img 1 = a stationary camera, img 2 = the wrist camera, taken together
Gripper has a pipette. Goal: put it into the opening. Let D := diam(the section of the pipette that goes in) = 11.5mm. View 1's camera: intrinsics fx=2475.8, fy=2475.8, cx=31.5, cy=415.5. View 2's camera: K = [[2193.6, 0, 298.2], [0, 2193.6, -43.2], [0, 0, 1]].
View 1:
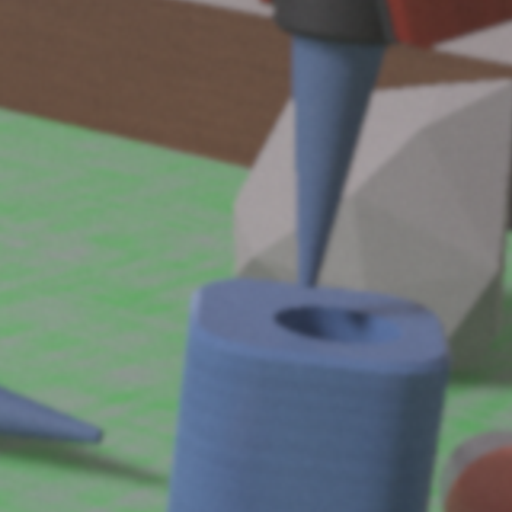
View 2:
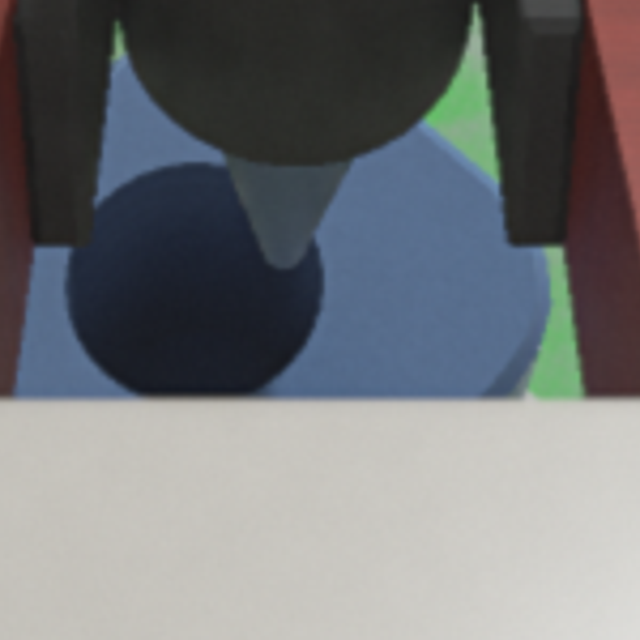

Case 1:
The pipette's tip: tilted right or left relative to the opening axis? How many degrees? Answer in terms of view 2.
left, 0.6 deg

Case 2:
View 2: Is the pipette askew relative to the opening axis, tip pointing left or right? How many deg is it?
left, 0.6 deg

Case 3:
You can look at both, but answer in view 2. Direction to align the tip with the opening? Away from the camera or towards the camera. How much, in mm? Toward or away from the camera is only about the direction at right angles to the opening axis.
towards, 0.4 mm
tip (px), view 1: (307, 285)
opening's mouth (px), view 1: (337, 324)
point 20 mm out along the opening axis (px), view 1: (359, 163)
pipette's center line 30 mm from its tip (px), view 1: (339, 40)
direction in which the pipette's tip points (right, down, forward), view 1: [-0.09, 0.95, 0.30]
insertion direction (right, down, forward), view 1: [-0.09, 0.94, 0.32]
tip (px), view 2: (283, 250)
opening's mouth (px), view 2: (194, 281)
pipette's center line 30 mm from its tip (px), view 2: (294, 20)
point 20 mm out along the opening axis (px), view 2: (183, 144)
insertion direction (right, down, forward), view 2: [-0.01, 0.49, 0.87]
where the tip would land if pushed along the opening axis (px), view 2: (283, 272)
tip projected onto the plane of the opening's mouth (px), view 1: (303, 313)
